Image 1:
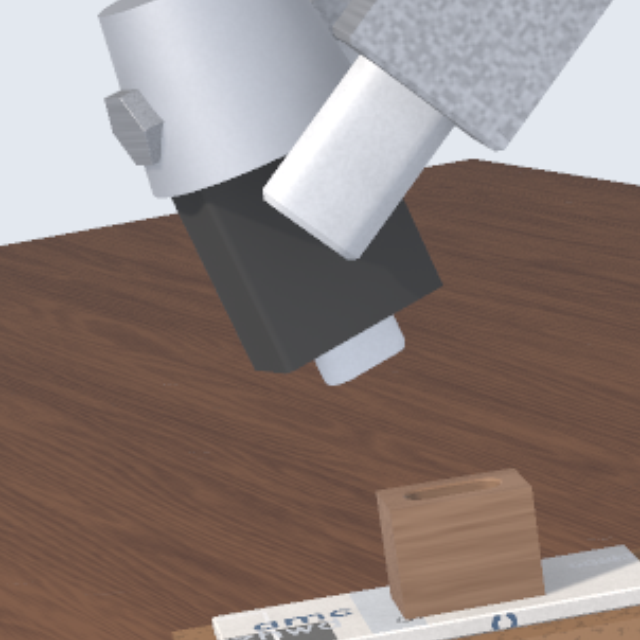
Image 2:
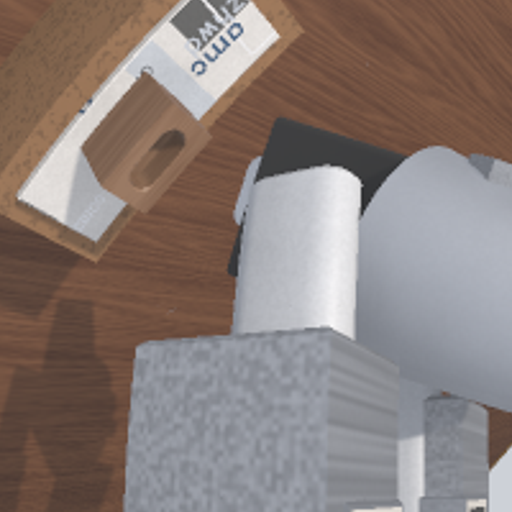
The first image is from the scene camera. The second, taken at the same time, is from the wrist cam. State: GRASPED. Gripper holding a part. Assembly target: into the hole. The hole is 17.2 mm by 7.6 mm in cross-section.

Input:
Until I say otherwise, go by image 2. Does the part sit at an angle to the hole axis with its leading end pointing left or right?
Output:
Left
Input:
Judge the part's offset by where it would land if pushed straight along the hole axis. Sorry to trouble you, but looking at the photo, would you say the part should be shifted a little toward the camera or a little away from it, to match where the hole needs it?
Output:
toward
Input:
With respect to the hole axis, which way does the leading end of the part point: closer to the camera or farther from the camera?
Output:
Farther
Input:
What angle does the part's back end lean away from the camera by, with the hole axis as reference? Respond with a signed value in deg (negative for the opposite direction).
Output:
-3.6
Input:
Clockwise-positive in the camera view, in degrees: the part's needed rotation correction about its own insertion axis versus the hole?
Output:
18.4°
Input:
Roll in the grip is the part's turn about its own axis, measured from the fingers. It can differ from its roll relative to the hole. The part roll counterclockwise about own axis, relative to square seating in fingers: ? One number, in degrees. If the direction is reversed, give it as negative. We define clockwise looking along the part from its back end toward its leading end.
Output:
+18.2
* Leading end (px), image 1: (367, 364)
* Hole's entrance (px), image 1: (453, 488)
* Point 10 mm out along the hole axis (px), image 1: (445, 435)
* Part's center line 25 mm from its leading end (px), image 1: (307, 239)
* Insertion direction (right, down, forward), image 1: [0.10, 0.96, 0.28]
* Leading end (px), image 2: (252, 191)
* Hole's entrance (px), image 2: (157, 160)
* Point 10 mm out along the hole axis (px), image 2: (172, 181)
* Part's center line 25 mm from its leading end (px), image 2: (334, 226)
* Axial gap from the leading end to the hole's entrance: 23.1 mm
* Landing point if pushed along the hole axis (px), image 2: (209, 142)
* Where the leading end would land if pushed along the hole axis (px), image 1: (384, 488)
